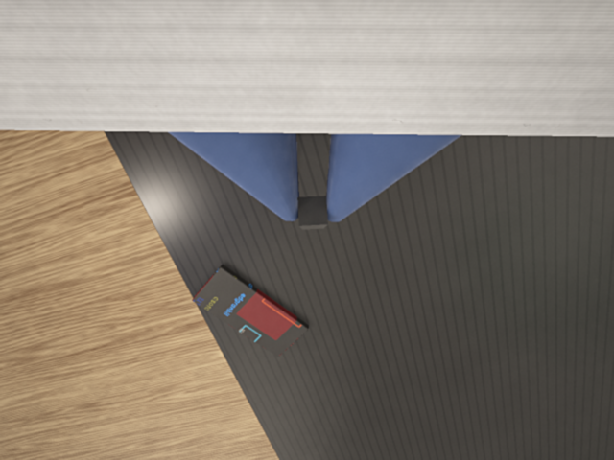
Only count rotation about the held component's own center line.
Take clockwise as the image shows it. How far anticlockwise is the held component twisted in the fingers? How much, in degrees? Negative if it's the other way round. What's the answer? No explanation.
4
